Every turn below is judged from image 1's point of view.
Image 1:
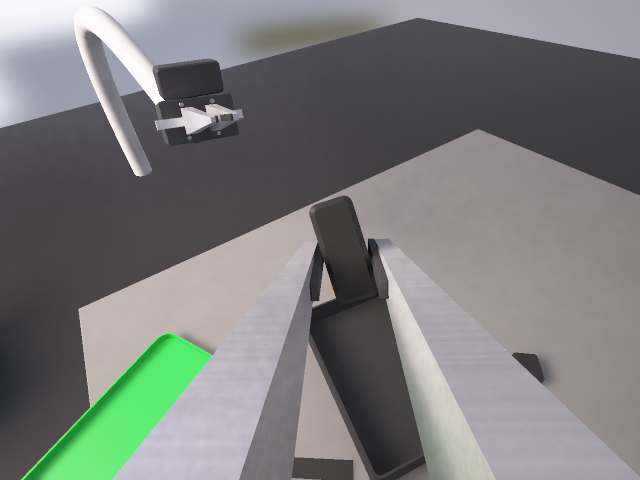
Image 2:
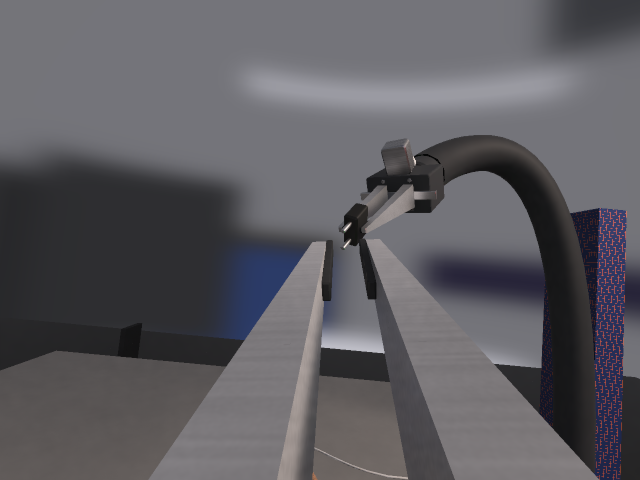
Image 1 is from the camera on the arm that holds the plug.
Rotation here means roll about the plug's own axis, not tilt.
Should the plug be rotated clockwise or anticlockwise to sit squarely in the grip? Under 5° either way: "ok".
Clockwise
